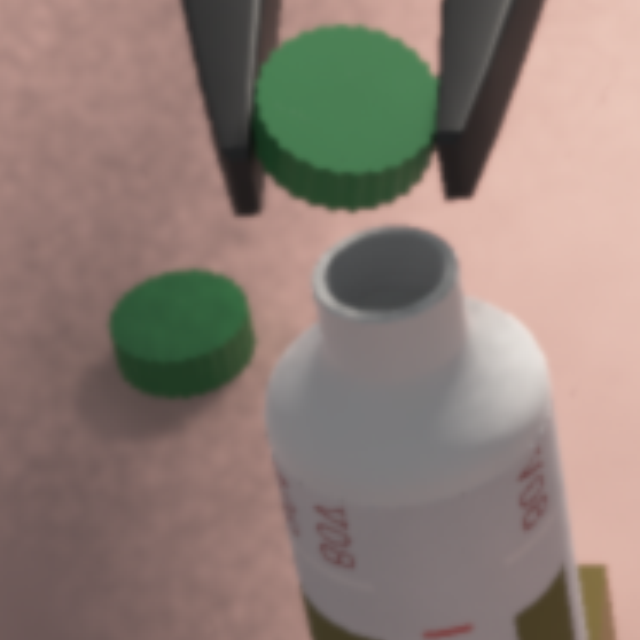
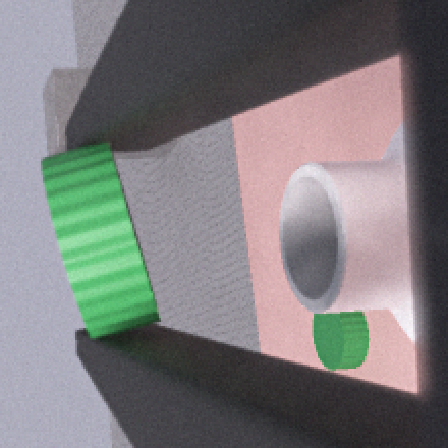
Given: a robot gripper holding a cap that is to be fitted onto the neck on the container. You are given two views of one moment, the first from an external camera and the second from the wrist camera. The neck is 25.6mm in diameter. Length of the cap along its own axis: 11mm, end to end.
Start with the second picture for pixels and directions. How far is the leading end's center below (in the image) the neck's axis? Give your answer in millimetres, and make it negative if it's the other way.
-2.8
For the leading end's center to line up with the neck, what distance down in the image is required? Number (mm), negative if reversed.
2.8
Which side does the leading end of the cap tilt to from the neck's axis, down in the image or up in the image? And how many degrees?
up, 13.2 degrees
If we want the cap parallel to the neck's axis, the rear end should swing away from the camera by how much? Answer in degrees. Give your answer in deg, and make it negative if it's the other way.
-15.8
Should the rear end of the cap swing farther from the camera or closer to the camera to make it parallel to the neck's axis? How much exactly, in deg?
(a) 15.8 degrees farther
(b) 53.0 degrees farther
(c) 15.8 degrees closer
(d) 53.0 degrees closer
c
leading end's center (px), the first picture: (343, 136)
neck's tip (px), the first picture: (384, 271)
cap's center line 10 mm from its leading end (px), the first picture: (348, 101)
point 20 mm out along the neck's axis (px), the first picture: (369, 182)
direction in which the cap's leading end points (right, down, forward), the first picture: [-0.21, 0.55, 0.80]
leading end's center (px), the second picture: (134, 229)
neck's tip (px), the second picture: (308, 237)
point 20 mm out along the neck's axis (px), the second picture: (196, 243)
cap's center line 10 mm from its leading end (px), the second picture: (75, 246)
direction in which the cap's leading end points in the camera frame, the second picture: [0.96, -0.28, -0.05]
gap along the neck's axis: 30.3 mm
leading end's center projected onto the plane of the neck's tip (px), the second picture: (307, 221)
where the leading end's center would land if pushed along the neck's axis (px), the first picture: (368, 272)
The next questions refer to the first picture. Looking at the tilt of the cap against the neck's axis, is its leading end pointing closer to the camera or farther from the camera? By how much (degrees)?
farther, 17.6 degrees
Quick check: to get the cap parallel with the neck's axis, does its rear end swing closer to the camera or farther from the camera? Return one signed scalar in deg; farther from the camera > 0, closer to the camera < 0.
17.6
